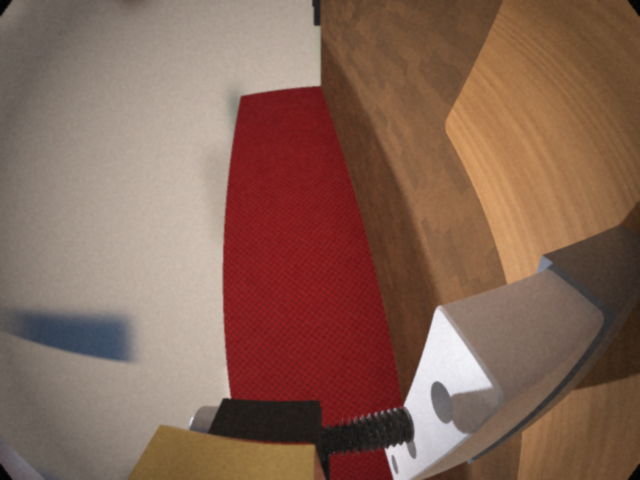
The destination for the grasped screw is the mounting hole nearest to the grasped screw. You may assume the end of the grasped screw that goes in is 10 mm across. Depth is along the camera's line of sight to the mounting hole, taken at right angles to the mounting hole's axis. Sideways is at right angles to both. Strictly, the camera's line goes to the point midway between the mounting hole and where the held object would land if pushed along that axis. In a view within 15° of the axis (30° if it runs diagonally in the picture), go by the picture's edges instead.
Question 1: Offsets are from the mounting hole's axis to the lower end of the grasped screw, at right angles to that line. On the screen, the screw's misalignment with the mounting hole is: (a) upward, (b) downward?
(b) downward
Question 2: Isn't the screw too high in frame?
No
